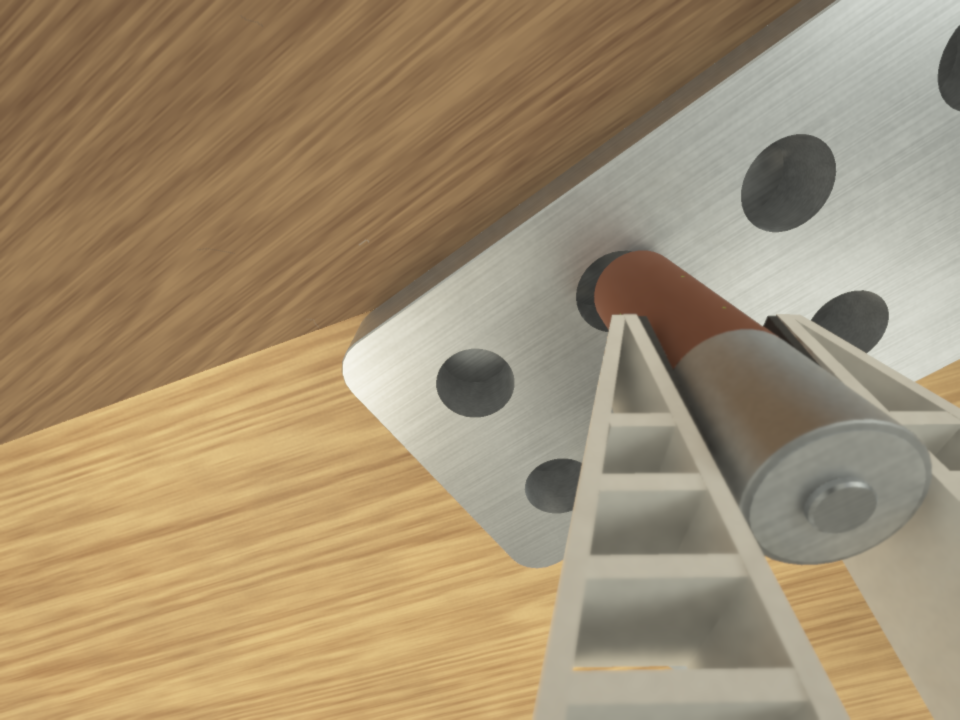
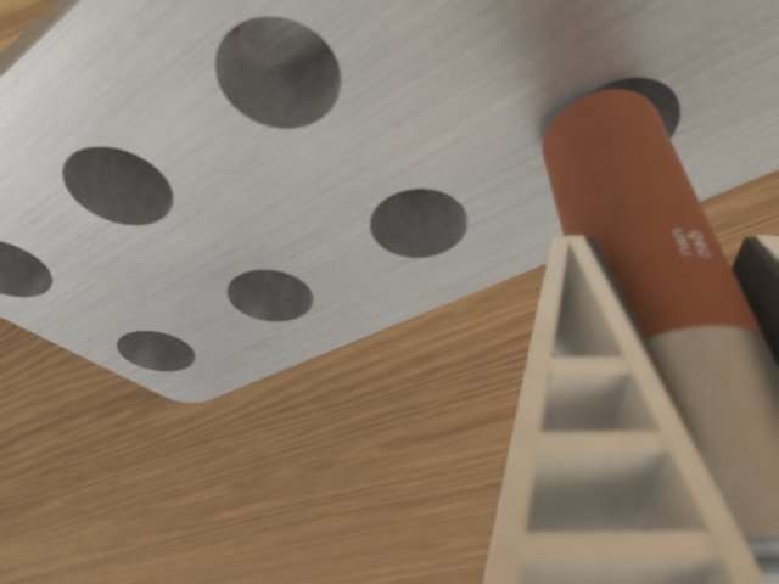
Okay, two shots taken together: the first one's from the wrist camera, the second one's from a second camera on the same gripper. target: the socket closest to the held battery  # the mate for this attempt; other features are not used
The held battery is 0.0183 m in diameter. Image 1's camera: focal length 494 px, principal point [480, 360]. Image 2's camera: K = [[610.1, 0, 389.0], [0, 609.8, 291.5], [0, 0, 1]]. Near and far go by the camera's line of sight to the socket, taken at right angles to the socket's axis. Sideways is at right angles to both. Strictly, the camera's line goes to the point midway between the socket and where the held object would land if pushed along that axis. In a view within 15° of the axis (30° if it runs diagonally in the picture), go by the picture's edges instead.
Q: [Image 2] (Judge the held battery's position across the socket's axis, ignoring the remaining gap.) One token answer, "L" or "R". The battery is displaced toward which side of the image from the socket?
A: L
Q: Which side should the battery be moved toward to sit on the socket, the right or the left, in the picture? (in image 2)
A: right
